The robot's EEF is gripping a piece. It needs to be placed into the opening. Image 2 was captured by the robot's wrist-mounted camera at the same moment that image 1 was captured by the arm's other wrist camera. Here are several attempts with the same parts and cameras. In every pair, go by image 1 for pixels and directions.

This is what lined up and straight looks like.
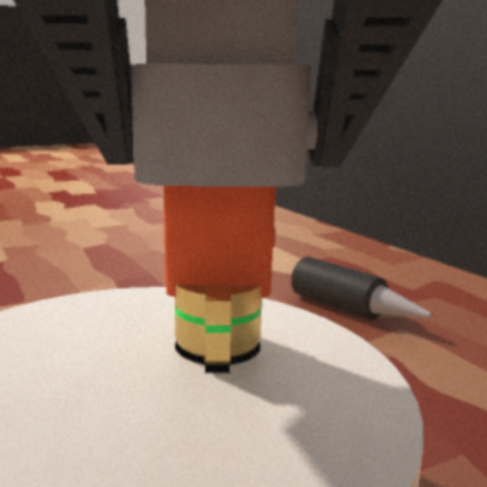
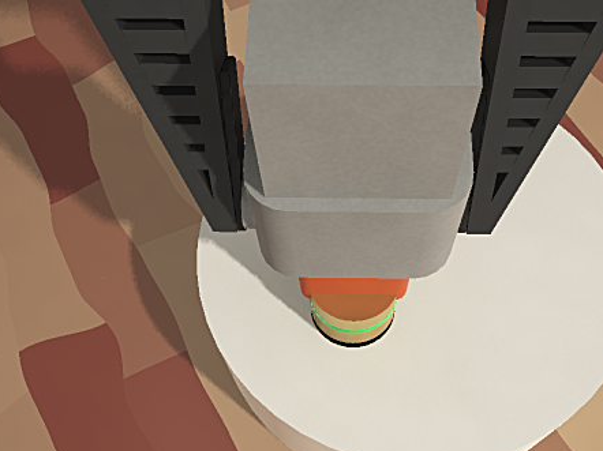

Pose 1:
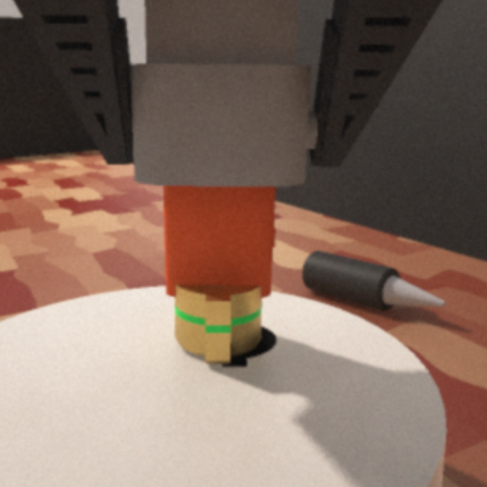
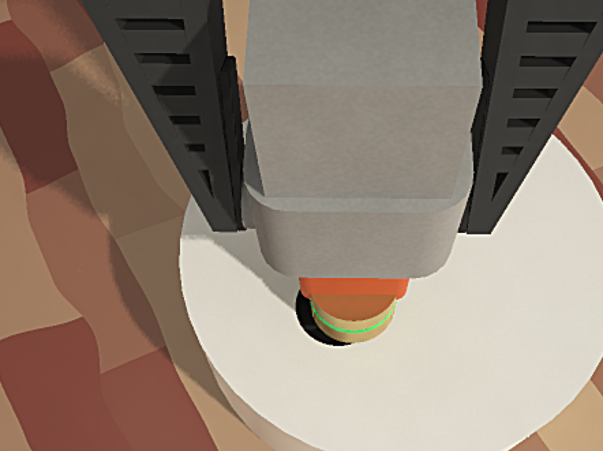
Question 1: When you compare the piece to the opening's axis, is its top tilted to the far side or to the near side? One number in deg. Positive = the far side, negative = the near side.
0
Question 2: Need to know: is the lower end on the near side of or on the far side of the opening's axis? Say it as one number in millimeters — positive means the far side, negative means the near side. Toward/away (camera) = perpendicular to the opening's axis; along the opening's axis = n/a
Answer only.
-0.1
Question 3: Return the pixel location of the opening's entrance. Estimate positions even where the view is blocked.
(233, 339)
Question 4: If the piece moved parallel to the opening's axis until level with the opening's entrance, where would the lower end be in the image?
(217, 340)

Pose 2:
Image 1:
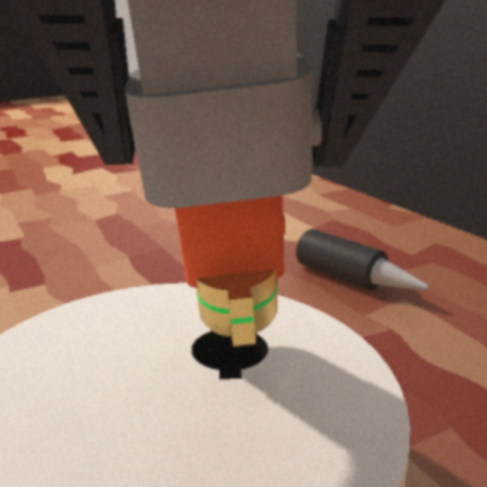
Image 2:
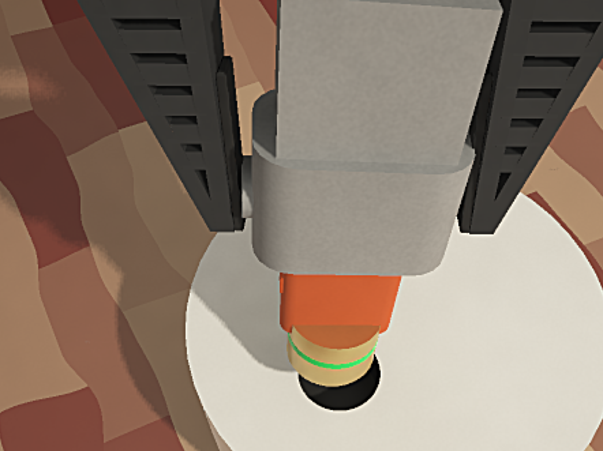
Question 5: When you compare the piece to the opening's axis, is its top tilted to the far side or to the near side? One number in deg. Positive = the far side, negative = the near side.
-10
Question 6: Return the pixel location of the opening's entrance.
(229, 348)
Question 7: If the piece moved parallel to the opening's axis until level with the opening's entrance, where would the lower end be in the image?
(239, 347)

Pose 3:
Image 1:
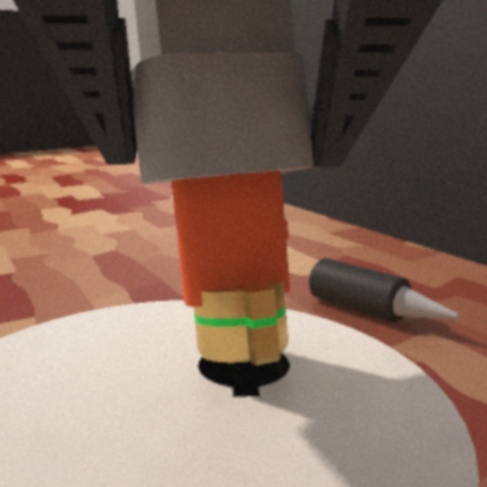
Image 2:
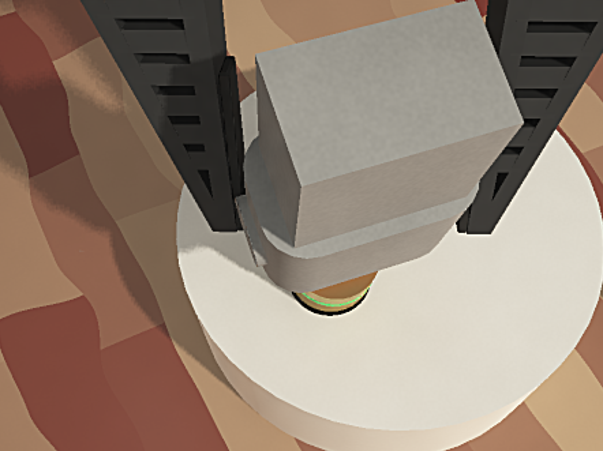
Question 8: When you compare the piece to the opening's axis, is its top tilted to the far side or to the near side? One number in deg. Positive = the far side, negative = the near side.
11
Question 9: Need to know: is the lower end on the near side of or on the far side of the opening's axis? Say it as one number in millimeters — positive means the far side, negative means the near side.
0.1
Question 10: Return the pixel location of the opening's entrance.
(243, 364)
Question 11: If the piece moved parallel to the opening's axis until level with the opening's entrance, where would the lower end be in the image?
(243, 363)

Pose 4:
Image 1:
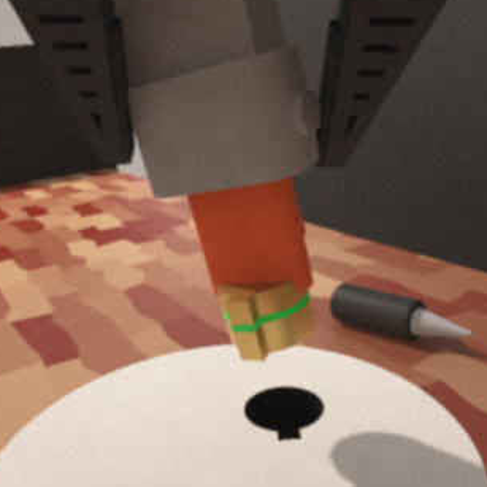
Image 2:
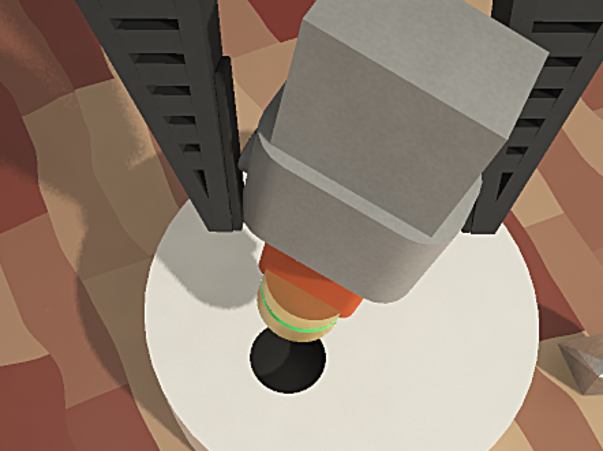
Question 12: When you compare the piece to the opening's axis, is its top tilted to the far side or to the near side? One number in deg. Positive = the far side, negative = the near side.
-1
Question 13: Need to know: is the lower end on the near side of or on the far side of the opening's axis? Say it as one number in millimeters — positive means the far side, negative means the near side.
-5.3
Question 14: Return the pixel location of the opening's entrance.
(283, 407)
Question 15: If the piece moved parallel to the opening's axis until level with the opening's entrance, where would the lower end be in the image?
(280, 420)
